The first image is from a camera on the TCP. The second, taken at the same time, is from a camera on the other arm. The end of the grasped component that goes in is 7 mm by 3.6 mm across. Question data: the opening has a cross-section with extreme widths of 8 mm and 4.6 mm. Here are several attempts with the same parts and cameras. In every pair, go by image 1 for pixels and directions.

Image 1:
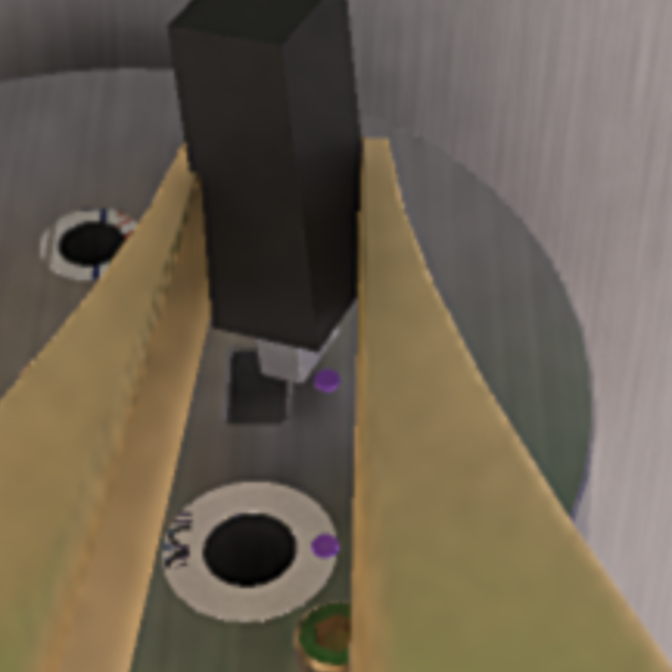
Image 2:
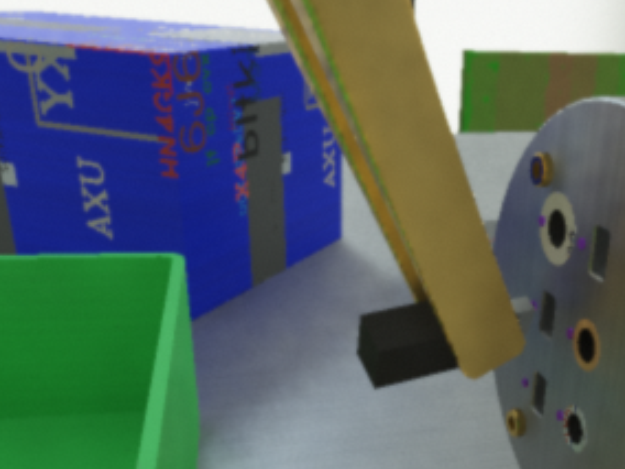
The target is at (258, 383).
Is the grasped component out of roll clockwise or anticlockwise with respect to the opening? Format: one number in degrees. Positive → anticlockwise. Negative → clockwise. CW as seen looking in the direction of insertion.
-25
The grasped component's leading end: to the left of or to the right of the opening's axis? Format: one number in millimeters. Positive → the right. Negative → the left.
3.5
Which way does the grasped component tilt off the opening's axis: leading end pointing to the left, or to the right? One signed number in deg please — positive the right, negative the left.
3
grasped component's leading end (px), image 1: (301, 352)

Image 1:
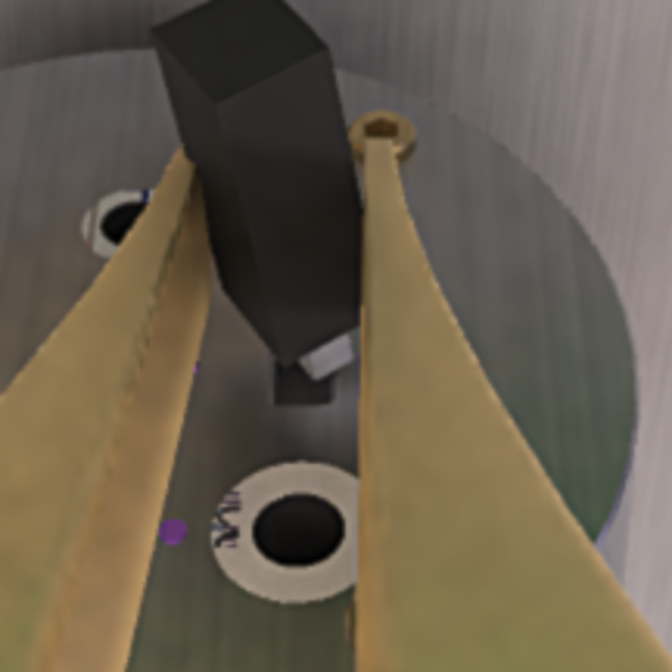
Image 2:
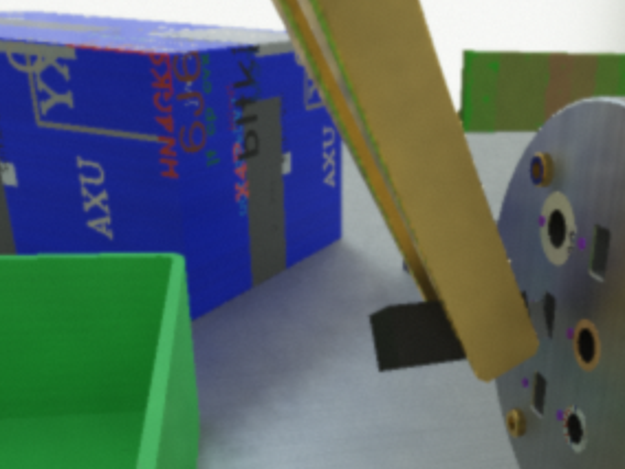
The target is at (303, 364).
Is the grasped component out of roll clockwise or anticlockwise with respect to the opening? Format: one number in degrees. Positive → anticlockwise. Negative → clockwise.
30
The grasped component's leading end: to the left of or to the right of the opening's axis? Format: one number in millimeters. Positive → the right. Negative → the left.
0.9
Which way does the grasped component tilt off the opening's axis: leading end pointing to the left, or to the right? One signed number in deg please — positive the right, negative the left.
8
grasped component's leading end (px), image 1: (313, 345)

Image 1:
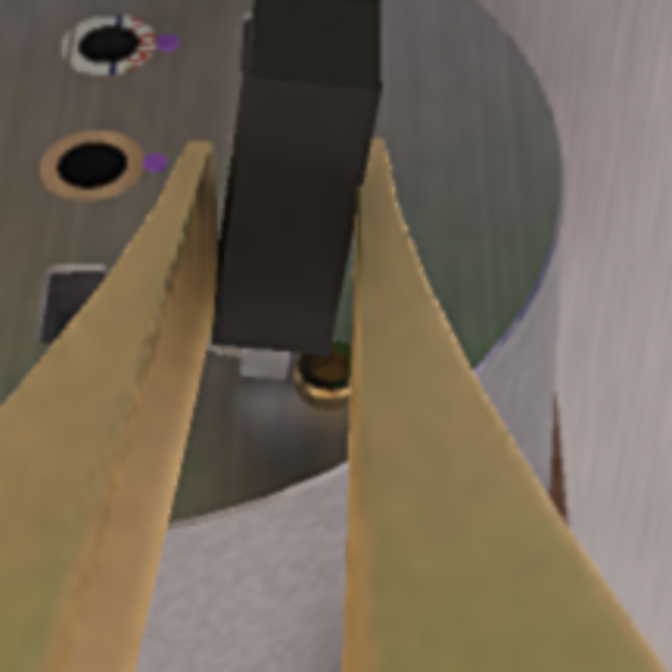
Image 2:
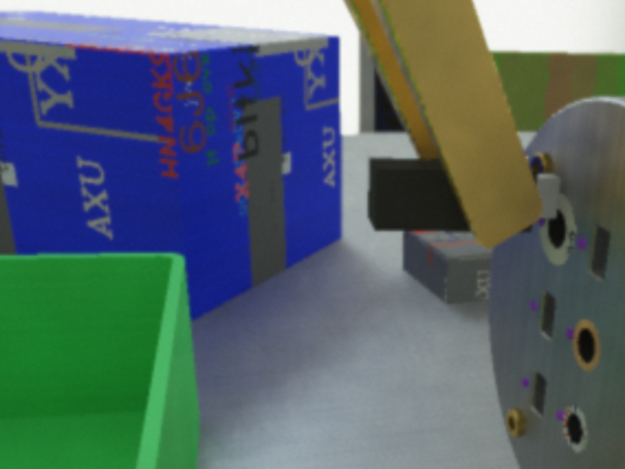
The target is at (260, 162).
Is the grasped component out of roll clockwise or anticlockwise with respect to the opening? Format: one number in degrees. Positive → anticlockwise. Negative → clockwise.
0
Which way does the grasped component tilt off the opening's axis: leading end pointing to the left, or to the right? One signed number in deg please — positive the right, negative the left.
-9
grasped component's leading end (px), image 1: (264, 345)

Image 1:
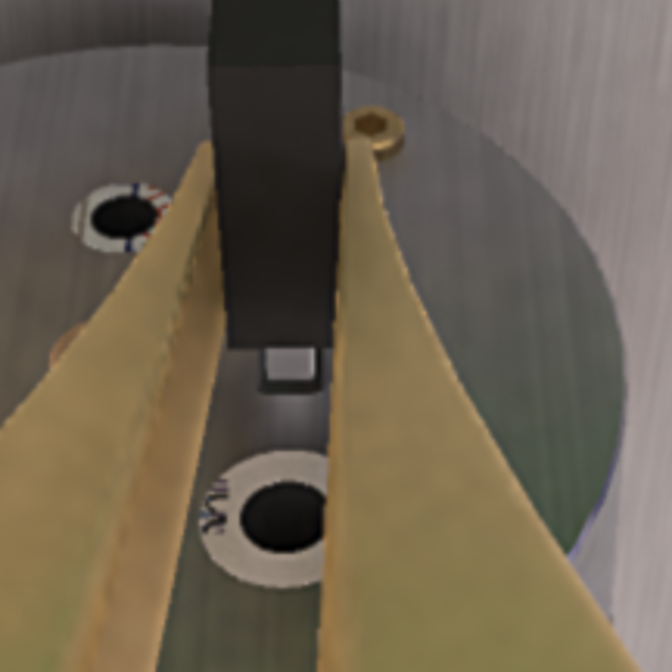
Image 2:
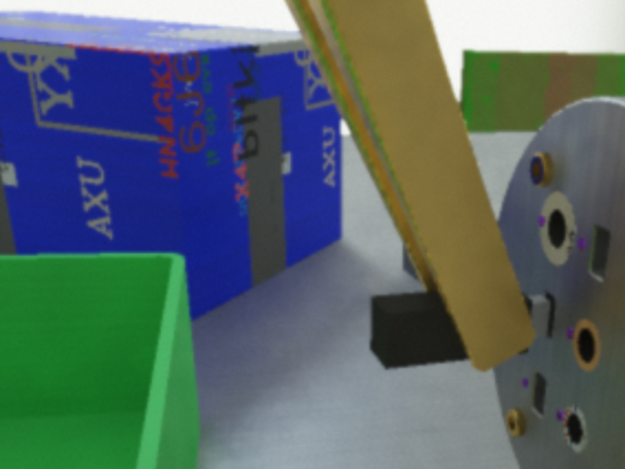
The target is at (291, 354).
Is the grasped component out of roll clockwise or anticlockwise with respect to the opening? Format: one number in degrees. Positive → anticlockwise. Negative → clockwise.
0
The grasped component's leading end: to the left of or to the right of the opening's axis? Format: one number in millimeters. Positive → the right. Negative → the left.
0.0
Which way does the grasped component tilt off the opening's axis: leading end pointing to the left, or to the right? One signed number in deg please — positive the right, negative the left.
0
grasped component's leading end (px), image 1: (291, 348)
